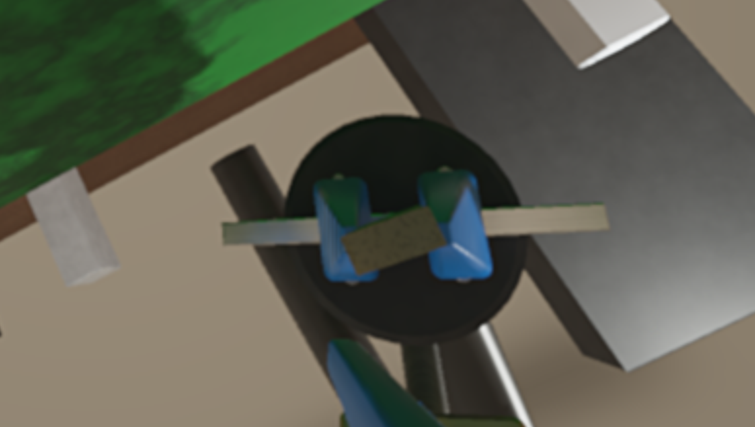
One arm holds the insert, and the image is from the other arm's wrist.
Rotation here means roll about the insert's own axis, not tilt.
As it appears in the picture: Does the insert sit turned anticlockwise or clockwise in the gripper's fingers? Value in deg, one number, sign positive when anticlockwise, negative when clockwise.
17
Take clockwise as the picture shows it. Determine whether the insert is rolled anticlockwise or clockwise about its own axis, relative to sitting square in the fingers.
Anticlockwise
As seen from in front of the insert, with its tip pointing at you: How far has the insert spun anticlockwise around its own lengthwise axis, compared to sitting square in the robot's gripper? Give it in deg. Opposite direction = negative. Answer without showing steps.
17
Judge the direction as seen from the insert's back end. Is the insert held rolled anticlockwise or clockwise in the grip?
Clockwise
